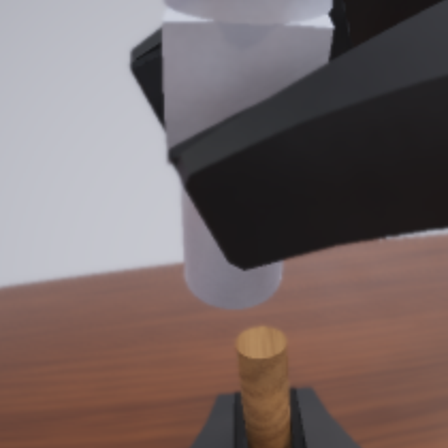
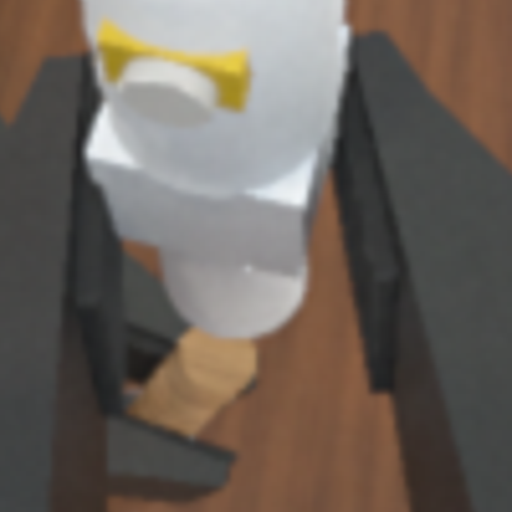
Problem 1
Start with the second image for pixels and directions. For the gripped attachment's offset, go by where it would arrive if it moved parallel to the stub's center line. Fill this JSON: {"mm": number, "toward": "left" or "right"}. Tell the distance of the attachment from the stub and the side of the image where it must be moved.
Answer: {"mm": 2.0, "toward": "right"}
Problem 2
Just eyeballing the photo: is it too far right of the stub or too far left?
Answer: It's too far left.
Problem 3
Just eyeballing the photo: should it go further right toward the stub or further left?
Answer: It should go further right.
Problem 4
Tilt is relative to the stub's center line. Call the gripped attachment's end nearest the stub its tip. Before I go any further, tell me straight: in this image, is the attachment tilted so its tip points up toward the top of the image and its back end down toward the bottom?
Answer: Yes
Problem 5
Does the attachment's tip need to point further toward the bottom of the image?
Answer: Yes
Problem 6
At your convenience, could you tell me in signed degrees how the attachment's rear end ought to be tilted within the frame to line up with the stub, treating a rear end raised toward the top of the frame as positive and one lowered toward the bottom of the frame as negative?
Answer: +2°
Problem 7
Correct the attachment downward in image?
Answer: Yes
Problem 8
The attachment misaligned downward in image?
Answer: No
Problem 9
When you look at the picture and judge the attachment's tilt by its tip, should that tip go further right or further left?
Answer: The tip should go further left.
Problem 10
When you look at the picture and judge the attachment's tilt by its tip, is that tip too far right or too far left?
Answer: The tip is too far right.
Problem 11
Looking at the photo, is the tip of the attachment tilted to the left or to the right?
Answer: To the right.
